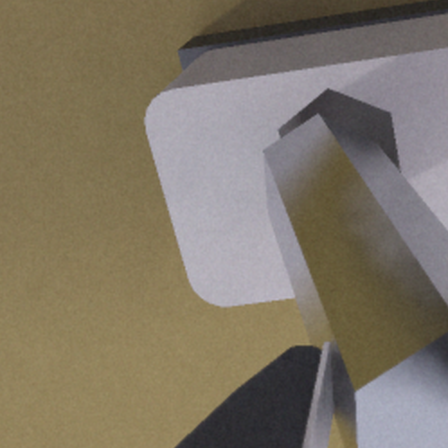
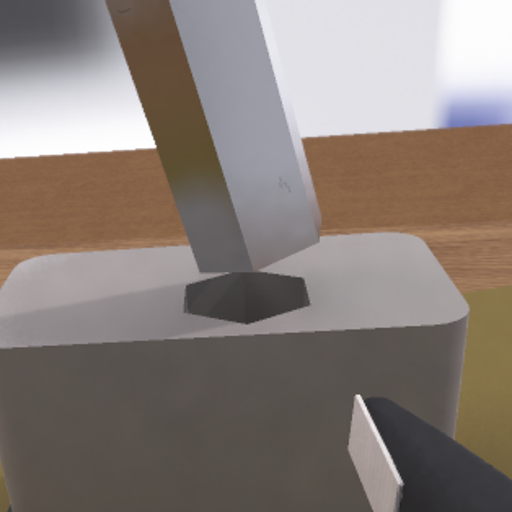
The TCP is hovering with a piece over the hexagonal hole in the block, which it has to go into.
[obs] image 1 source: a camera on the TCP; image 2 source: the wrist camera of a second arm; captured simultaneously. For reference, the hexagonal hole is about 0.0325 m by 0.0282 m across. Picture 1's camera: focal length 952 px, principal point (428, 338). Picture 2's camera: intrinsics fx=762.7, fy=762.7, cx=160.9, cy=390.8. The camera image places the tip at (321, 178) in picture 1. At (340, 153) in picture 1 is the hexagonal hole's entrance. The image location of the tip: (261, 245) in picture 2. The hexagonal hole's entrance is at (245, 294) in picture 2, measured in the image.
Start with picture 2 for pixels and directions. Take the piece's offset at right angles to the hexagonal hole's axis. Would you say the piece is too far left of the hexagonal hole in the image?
No

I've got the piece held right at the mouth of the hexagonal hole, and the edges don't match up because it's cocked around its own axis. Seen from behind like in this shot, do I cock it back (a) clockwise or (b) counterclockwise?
b

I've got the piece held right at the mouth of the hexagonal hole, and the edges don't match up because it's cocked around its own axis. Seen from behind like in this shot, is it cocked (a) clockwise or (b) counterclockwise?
a

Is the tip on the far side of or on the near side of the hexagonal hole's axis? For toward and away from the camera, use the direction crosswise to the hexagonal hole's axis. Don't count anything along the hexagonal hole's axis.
Far side

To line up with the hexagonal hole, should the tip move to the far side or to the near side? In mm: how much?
2.5 mm to the near side
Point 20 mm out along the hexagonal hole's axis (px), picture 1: (333, 178)
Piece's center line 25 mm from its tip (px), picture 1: (339, 210)
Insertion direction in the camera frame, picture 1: [0.00, -0.46, 0.89]
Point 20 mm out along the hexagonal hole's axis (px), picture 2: (241, 209)
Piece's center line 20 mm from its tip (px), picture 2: (235, 159)
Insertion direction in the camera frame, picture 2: [0.09, 0.87, 0.49]
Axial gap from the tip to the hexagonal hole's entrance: 10.8 mm
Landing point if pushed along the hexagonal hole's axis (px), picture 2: (262, 289)
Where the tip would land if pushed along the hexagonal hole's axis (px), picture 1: (326, 164)

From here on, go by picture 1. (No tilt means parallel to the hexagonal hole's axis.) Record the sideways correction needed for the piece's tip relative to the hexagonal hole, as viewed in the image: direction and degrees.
Right, 13°

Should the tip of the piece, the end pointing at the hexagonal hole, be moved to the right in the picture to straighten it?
Yes

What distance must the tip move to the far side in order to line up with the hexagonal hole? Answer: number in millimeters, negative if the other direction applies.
-4.0

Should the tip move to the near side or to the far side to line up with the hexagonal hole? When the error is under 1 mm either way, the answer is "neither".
Near side
